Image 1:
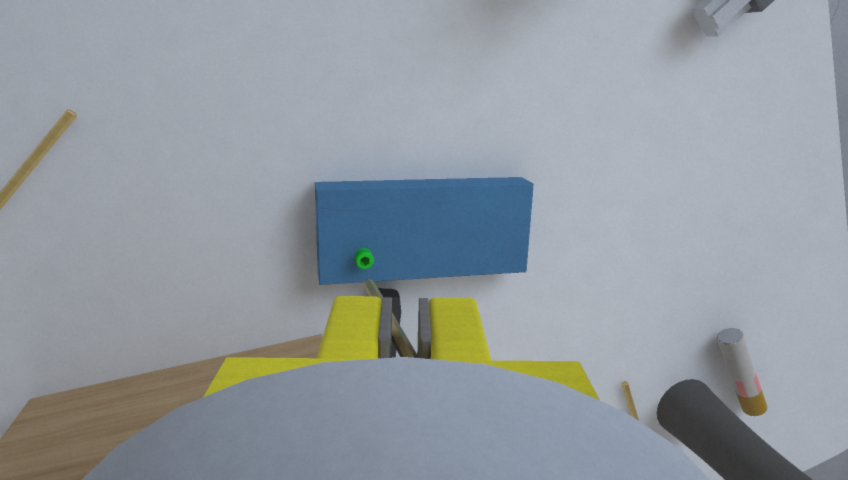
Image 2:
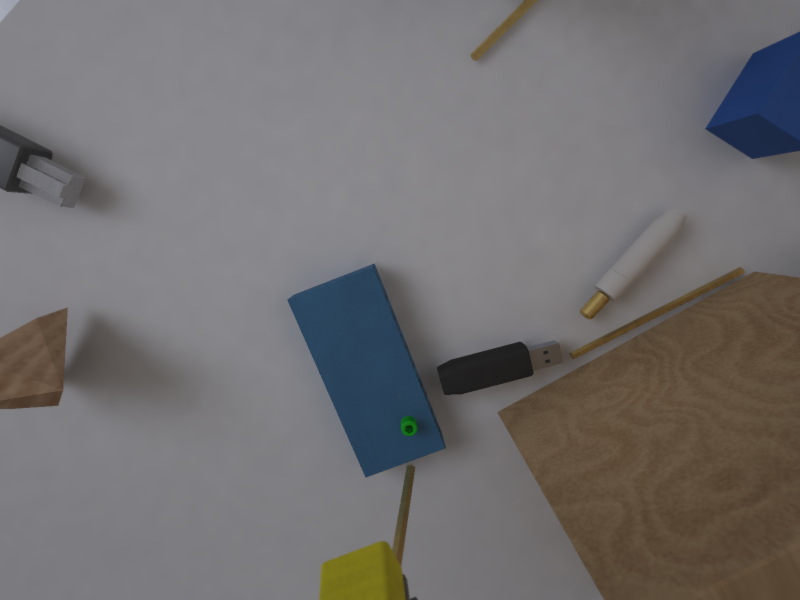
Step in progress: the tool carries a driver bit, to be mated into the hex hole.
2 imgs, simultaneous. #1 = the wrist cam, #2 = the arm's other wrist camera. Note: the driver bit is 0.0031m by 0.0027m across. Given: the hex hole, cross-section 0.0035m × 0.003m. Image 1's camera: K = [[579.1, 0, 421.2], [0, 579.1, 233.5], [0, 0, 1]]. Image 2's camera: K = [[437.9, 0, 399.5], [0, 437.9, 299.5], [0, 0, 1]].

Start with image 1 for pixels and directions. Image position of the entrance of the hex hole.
[364, 261]
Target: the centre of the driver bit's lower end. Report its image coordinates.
[368, 283]
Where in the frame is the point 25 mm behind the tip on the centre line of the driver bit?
[381, 306]
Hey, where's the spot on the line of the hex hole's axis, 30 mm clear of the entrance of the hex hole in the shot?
[378, 297]
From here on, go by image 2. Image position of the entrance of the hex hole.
[409, 429]
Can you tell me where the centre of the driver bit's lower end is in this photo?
[410, 468]
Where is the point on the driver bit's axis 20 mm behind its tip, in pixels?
[403, 513]
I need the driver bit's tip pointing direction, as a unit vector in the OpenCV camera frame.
[0.12, -0.23, 0.97]
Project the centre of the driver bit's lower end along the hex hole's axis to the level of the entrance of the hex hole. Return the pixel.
[407, 434]
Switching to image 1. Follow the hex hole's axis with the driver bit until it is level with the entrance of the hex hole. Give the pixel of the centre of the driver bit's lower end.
[359, 257]
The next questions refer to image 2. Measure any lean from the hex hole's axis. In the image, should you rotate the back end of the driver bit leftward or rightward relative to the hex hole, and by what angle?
Rightward, 9°
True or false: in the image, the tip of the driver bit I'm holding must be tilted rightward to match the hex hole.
False
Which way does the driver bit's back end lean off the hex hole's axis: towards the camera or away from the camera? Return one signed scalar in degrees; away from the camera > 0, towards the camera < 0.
3
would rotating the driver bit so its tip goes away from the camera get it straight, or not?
yes
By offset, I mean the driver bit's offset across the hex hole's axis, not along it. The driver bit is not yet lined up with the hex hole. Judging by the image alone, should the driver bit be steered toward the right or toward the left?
Toward the right
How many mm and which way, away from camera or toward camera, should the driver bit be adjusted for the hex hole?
2.0 mm toward the camera.
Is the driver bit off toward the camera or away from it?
away
